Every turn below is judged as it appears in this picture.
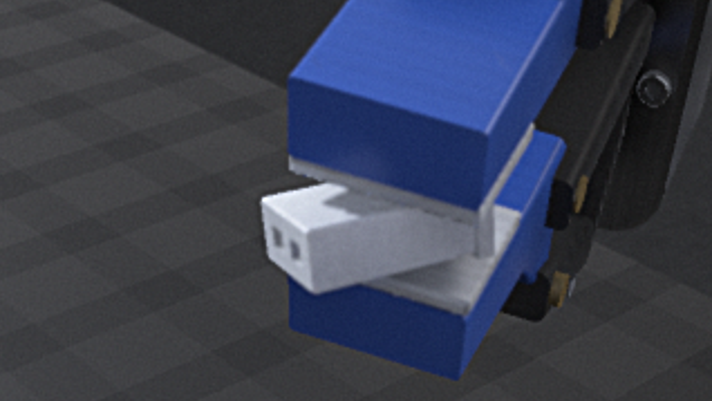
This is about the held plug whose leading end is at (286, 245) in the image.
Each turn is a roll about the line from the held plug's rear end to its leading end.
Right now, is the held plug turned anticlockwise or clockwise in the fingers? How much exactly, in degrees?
16° anticlockwise
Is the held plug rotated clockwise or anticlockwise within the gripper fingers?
Anticlockwise
